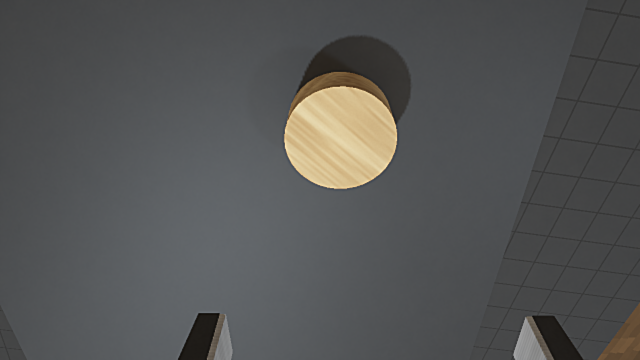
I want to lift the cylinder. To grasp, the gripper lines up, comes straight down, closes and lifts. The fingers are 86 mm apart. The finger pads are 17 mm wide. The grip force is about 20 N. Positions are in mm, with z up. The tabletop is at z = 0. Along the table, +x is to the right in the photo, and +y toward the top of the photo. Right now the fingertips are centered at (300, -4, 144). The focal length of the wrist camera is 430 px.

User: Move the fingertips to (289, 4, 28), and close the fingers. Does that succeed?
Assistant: No

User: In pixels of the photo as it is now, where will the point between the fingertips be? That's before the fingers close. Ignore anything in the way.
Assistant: (334, 139)

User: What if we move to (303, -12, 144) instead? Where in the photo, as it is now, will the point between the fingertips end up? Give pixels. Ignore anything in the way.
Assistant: (378, 351)

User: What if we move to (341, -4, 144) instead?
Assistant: (511, 336)
